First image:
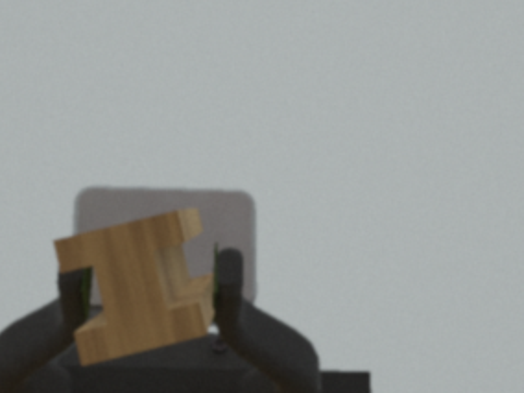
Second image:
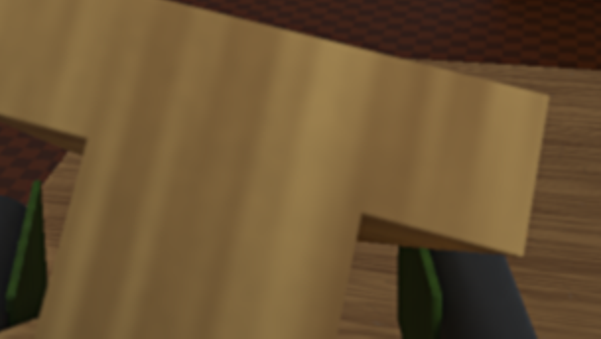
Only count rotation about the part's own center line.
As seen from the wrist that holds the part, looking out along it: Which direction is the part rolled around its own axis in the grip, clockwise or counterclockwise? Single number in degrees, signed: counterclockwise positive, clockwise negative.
-15
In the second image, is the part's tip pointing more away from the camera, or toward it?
Away
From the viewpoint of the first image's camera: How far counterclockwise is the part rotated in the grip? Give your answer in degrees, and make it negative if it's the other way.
15
